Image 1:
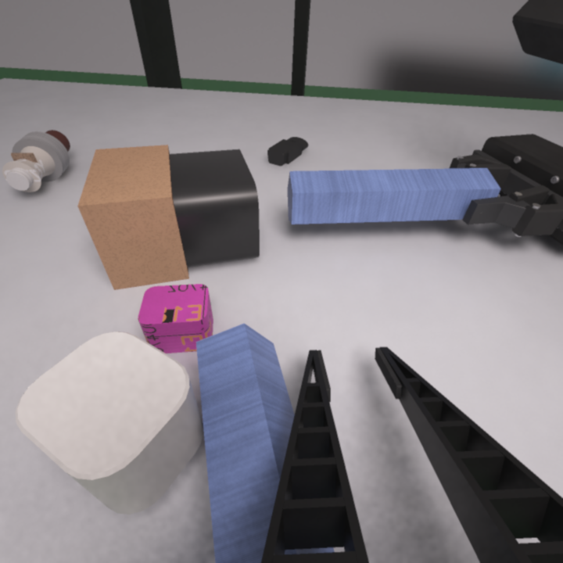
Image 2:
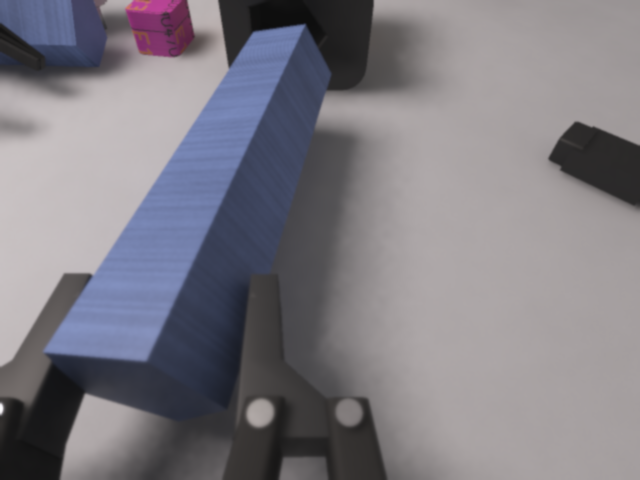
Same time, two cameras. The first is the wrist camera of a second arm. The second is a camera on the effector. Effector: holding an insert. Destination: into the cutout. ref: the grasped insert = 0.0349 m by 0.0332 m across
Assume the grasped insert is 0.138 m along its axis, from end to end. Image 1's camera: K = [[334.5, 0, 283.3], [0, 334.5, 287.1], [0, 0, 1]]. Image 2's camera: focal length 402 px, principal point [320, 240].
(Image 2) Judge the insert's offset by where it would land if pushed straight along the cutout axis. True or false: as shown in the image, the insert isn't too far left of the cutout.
True

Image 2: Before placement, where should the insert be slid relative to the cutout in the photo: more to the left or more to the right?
It should be slid more to the left.

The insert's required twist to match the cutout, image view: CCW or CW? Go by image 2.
CCW

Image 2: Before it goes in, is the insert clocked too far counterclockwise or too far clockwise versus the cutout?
clockwise

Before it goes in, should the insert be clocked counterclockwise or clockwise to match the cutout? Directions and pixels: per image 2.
counterclockwise

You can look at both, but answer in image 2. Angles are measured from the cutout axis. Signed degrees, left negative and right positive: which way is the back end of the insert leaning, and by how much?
-10°

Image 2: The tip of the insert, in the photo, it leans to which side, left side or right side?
right
